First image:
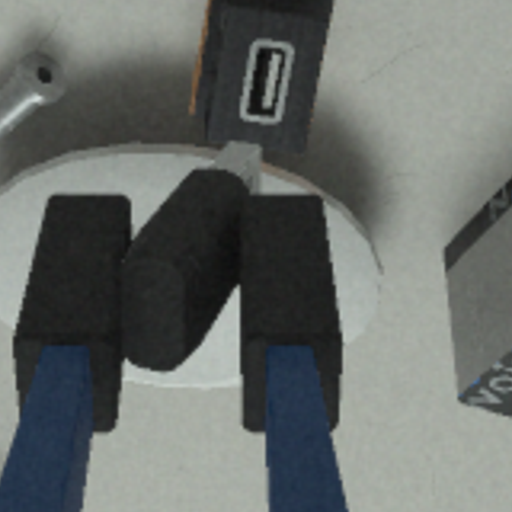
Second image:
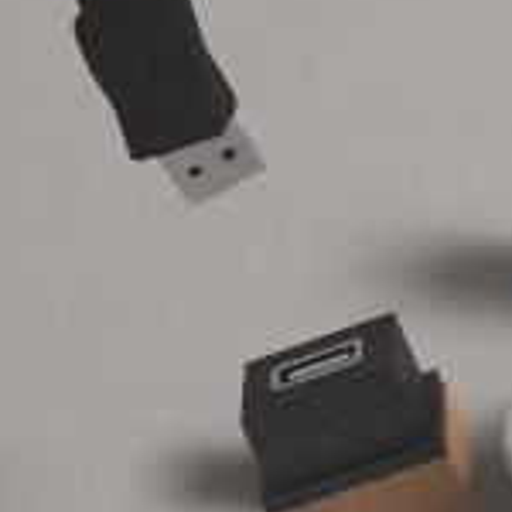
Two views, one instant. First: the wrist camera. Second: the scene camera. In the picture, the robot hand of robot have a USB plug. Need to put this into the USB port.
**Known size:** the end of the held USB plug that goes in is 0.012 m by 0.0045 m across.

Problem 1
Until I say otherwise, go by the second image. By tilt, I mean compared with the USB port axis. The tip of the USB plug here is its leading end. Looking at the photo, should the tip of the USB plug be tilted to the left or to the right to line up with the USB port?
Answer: To the left.
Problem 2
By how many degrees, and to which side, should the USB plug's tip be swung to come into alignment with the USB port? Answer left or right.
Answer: 6 degrees, left
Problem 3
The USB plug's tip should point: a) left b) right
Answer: a
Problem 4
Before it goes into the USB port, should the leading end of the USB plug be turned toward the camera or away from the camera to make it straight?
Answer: toward
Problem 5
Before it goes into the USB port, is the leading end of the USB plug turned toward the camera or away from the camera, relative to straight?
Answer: away
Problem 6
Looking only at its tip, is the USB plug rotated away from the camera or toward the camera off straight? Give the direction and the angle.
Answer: Away from the camera, 17°
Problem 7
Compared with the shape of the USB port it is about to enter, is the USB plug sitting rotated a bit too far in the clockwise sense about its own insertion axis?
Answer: No
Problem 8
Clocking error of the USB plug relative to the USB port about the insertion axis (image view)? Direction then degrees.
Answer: CCW 9 deg
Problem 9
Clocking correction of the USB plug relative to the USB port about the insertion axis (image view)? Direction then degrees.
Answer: CW 9 deg
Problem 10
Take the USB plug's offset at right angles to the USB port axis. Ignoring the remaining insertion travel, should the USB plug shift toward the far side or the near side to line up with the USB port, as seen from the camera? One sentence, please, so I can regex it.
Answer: It should shift toward the far side.
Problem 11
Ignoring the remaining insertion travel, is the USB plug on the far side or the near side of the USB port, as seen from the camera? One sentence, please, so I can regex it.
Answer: It is on the near side.
